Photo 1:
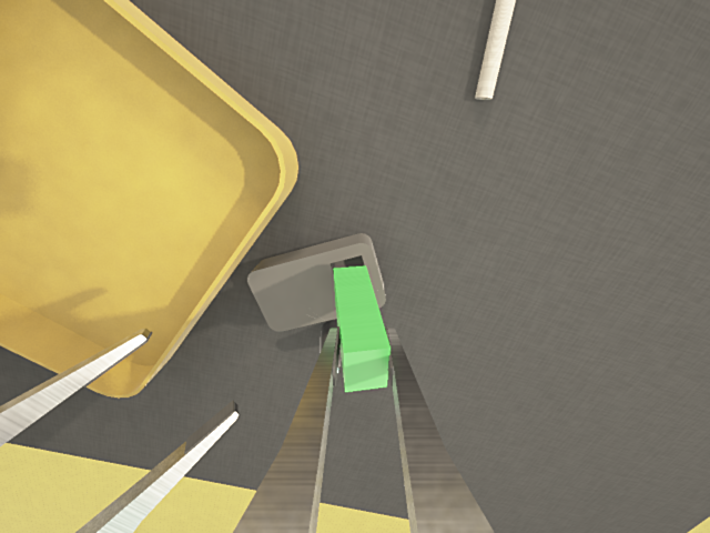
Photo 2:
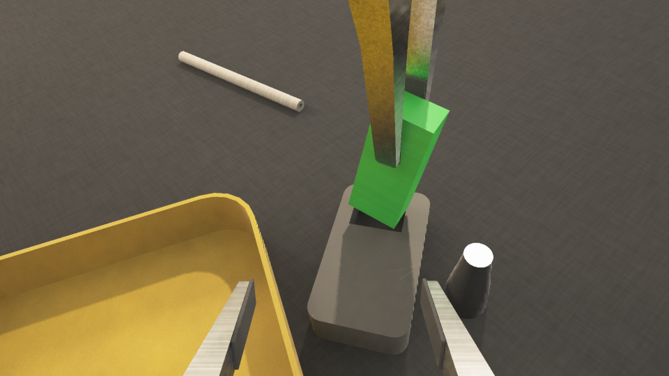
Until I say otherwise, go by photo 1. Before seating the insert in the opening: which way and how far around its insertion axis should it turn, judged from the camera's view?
counterclockwise 15°
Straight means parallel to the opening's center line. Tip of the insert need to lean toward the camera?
No
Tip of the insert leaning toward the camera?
Yes
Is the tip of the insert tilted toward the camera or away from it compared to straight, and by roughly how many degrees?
Toward the camera, 10°
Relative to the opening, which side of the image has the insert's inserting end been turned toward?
Left
